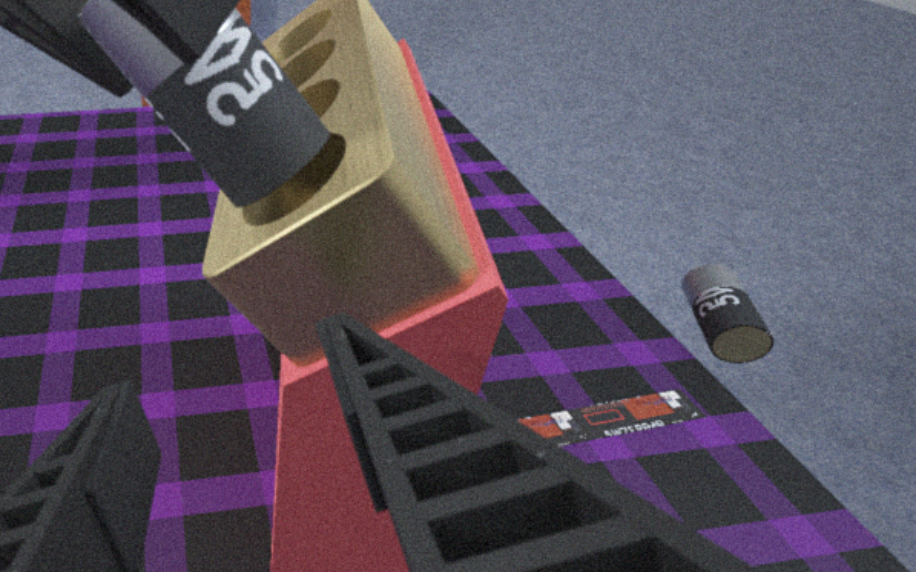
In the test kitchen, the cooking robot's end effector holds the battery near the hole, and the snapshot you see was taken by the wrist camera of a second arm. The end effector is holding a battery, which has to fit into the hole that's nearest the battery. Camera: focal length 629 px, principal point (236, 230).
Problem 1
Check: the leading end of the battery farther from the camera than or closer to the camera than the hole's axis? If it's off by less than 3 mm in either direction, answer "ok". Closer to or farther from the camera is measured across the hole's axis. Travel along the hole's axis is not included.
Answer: ok
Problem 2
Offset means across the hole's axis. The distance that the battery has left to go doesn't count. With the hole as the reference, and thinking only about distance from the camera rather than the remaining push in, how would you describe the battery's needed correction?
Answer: Closer to the camera
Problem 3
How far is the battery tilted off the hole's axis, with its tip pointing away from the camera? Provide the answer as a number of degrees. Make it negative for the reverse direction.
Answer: -10
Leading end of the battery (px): (281, 169)
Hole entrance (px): (292, 178)
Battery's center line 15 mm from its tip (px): (238, 115)
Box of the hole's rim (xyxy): [242, 132, 346, 225]
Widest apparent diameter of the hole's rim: 130 px
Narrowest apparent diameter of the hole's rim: 51 px
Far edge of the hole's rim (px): (277, 160)
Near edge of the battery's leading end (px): (290, 179)
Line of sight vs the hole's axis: 67°
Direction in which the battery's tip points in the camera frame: [0.63, 0.74, 0.23]
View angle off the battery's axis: 78°
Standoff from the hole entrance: 2 mm
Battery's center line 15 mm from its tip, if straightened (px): (237, 118)
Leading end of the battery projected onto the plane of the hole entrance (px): (287, 176)
